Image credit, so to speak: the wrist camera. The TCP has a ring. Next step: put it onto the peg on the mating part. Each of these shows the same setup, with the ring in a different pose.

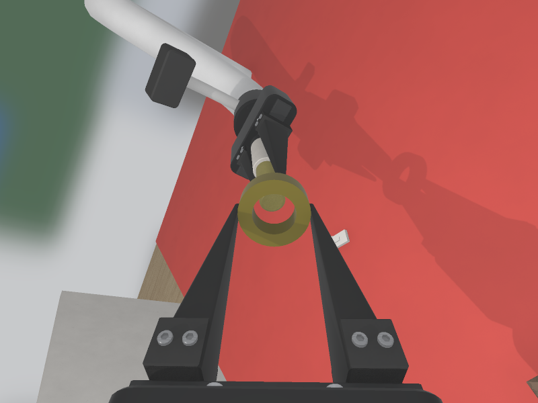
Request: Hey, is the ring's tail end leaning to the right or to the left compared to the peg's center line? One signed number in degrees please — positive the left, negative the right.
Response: 4
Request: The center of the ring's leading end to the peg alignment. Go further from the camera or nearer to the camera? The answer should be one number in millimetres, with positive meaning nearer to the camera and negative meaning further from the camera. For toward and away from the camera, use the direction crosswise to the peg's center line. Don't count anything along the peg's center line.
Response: -3.0
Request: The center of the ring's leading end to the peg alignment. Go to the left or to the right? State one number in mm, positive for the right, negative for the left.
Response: -0.5
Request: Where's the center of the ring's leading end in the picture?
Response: (274, 205)
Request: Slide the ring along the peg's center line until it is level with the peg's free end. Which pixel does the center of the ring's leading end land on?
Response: (272, 197)

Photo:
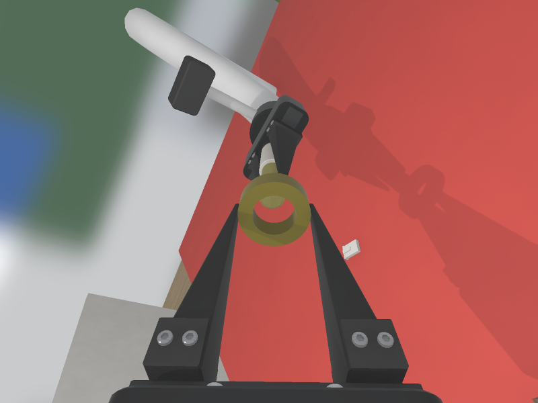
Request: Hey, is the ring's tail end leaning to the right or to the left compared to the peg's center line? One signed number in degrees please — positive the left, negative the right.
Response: 0
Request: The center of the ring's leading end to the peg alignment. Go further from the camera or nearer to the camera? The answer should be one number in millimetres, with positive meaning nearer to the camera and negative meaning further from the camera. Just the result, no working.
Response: -2.6
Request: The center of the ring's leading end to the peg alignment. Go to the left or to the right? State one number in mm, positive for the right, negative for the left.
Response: -1.4
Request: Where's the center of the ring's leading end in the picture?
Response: (274, 204)
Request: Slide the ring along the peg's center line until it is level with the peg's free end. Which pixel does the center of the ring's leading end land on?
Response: (274, 195)

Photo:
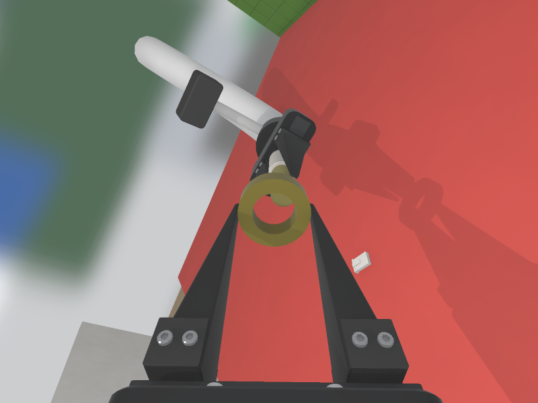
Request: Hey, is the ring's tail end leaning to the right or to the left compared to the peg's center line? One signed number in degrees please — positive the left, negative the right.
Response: -1
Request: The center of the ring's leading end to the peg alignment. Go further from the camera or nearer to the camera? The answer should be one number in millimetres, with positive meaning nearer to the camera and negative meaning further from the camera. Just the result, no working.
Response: 3.0
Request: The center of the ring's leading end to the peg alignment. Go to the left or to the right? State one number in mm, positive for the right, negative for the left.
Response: 6.8
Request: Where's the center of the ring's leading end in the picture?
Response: (273, 205)
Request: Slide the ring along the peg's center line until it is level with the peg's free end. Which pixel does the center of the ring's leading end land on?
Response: (273, 200)

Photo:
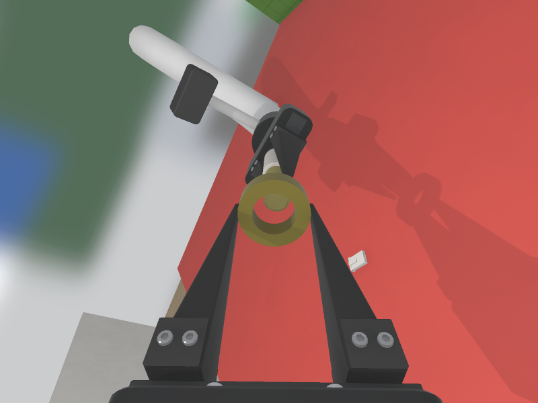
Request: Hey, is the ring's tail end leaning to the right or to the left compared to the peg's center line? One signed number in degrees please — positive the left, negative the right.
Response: 0
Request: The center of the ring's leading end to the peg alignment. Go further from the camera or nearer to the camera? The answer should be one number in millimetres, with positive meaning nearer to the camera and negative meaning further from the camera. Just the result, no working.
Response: 1.8
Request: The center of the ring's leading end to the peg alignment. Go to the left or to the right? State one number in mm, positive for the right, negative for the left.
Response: 1.7
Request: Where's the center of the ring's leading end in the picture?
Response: (274, 205)
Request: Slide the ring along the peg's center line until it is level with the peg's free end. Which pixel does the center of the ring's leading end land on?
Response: (274, 202)
